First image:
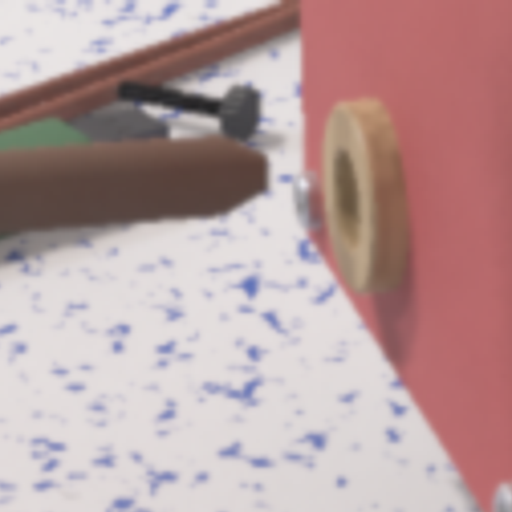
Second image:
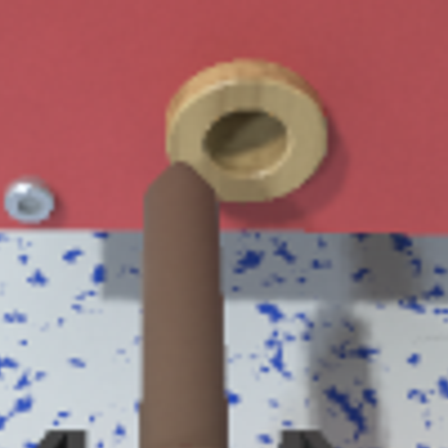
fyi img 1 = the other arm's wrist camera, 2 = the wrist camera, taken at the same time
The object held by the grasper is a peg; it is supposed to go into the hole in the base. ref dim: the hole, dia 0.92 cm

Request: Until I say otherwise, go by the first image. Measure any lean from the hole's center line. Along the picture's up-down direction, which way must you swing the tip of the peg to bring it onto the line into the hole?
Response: Upward
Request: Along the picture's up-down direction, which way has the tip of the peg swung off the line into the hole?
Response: Downward
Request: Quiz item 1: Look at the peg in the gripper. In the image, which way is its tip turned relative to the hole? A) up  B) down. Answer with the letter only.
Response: B
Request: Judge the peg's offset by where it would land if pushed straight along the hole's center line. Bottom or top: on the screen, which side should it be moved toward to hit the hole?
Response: bottom
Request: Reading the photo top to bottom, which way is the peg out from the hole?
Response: Toward the top
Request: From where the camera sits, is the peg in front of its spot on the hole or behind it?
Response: behind
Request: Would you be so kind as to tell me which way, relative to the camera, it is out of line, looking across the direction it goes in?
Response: Away from the camera
